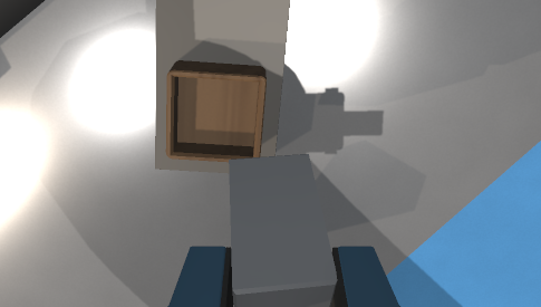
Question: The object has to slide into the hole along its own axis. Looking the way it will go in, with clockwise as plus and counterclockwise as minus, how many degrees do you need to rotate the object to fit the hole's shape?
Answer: +5°

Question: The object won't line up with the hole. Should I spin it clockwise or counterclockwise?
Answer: Spin it 5° clockwise.

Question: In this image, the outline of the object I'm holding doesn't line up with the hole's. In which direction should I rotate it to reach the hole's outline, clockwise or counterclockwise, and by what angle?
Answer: Clockwise, 5°.

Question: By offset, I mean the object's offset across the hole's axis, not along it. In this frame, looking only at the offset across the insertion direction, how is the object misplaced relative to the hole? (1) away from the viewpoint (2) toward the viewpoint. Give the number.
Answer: 1

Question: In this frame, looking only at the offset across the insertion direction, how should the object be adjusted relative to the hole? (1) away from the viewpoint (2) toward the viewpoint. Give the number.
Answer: 2

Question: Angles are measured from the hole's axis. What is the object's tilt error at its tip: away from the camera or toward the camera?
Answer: The tip is off by 20° toward the camera.

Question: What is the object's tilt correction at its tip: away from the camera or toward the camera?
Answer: The tip needs 20° away from the camera.

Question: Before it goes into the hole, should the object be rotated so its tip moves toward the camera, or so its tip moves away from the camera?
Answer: It should be rotated so its tip moves away from the camera.

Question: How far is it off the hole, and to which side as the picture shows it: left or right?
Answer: 17 mm to the right

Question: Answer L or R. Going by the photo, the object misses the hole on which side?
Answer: R

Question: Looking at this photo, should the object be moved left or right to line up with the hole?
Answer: It should be moved left.

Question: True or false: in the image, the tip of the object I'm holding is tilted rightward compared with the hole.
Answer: False

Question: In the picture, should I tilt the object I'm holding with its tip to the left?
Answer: No

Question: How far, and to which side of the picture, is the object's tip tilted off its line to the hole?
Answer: 6° to the left
